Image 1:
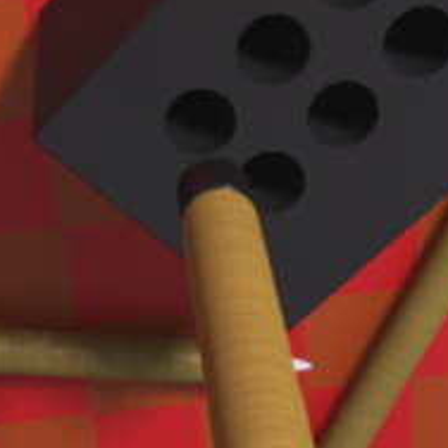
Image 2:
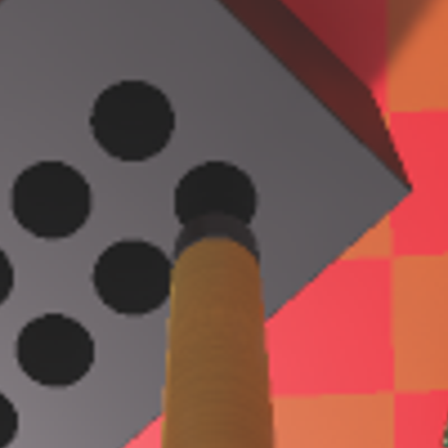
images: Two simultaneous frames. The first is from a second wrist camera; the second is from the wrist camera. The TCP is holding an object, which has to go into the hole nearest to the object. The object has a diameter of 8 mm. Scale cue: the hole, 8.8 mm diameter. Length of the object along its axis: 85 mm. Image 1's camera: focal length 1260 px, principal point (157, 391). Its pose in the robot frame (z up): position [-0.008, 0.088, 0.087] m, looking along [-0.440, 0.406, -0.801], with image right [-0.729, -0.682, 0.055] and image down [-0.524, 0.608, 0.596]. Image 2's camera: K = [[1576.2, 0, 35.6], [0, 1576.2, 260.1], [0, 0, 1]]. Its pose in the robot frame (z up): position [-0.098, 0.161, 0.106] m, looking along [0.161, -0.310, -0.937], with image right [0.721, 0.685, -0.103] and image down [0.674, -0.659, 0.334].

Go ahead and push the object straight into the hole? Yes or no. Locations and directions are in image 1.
Yes. It's lined up and straight, so slide it straight in.

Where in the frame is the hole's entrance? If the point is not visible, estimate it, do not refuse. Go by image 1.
(200, 122)

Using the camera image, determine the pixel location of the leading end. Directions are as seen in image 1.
(212, 186)

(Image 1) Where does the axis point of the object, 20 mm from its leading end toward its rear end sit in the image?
(230, 281)

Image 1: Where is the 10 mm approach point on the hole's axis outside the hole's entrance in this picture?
(207, 159)

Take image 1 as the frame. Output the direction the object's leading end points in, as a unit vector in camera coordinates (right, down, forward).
[-0.06, -0.60, 0.80]

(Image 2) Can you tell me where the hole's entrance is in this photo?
(215, 201)

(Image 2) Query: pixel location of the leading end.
(215, 249)

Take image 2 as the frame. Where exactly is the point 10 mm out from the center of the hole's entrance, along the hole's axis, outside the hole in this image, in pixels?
(215, 231)

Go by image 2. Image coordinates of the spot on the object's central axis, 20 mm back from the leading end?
(216, 328)

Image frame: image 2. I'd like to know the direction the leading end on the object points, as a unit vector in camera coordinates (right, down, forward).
[0.10, -0.33, 0.94]

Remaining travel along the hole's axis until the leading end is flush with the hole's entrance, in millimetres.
16.1 mm

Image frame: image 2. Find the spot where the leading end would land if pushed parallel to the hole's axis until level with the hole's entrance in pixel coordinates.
(215, 199)

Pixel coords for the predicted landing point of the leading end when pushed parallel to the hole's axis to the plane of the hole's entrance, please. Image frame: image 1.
(200, 124)
